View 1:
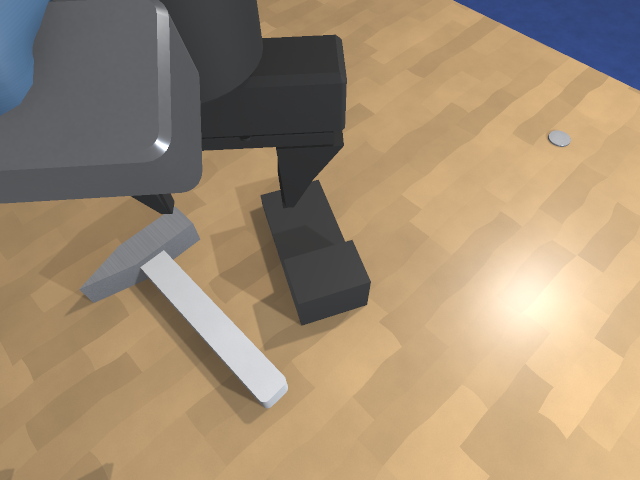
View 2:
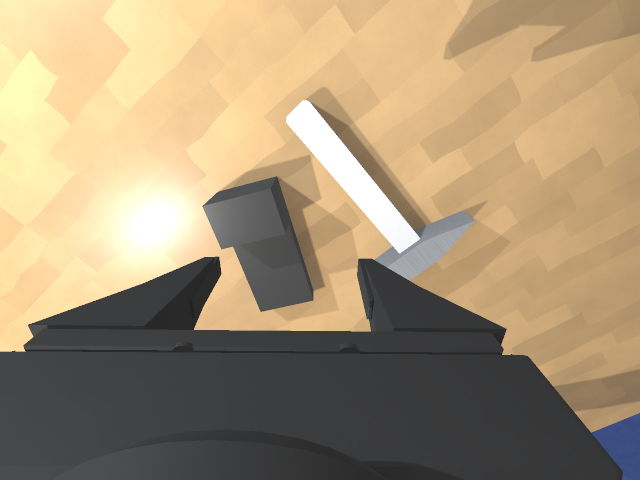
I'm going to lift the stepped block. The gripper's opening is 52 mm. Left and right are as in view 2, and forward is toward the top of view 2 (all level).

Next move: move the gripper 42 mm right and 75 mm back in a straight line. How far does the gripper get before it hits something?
All the way
